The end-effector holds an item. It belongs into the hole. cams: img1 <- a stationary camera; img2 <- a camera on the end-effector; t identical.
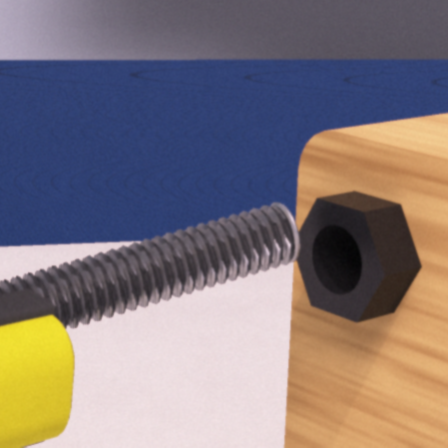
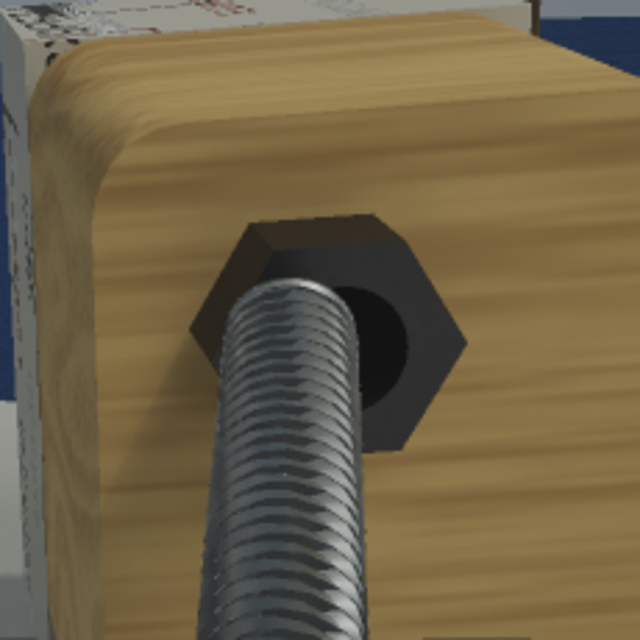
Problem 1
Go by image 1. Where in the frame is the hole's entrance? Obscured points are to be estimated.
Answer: (336, 259)

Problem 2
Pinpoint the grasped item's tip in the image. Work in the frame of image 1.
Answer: (286, 232)

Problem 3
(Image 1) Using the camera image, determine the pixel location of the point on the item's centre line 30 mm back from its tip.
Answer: (108, 283)

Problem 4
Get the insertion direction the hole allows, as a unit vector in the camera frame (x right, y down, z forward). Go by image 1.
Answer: [0.71, -0.08, 0.69]

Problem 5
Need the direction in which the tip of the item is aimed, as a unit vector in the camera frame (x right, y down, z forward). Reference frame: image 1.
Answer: [0.87, -0.21, 0.45]

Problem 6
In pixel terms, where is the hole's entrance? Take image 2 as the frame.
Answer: (339, 352)

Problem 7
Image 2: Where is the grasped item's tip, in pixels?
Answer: (290, 331)

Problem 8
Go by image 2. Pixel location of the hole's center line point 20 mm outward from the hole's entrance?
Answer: (420, 444)

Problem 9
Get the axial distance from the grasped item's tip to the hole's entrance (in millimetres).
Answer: 6.0 mm

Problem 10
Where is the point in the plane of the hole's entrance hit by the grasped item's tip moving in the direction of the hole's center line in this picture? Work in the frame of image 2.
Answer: (271, 308)

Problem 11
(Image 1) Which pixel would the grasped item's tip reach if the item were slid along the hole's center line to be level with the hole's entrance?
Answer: (313, 226)

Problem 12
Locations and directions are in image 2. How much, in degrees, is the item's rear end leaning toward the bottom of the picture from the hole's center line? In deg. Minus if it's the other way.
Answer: 11.4

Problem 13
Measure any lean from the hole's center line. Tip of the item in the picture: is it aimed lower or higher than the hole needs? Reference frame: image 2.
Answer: higher

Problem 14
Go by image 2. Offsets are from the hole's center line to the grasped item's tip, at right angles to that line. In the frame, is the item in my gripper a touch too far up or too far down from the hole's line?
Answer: up

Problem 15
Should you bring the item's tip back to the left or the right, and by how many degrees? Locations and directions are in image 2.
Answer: The left, 14.0°

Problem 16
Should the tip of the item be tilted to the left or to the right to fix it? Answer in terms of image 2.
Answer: The tip should be tilted to the left.

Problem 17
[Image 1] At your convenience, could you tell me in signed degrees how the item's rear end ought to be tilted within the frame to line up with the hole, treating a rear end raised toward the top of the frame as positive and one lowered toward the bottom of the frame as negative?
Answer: +4.0°

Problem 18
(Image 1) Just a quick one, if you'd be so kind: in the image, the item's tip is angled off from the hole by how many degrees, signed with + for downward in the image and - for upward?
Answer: -4.0°
